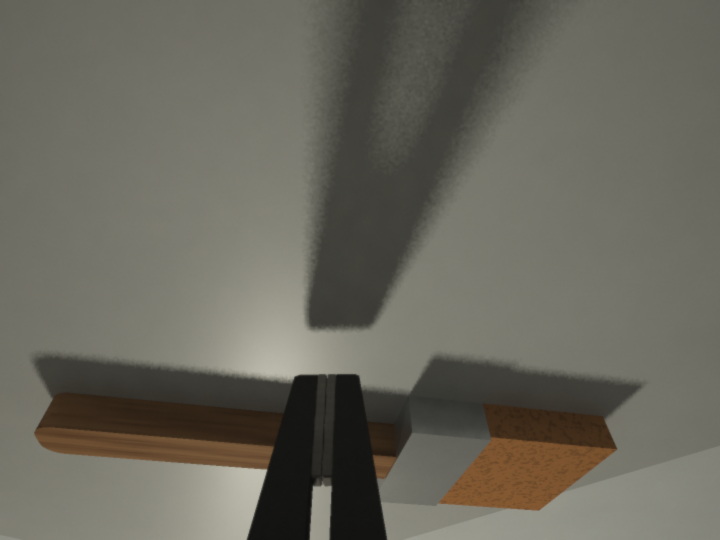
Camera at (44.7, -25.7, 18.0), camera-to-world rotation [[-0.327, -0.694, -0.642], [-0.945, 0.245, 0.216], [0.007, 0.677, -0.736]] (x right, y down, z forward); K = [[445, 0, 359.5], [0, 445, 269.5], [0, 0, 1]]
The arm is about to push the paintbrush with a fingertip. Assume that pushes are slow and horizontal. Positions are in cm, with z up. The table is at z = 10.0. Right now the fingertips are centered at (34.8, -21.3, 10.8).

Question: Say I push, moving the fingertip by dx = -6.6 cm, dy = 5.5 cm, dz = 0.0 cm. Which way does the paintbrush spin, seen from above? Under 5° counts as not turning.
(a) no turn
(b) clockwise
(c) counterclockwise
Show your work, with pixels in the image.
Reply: The push goes from (327, 378) to (262, 492).
In the image, it goes mostly down.
The center of mass is at (391, 452). Projected to the push's height, it's at (391, 457).
The push's line passes left of the center of mass.
Pushing down, left of the center of mass, turns it counterclockwise.
Answer: c

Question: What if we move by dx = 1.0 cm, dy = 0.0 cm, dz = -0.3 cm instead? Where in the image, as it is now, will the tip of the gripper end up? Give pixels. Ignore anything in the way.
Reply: (314, 348)
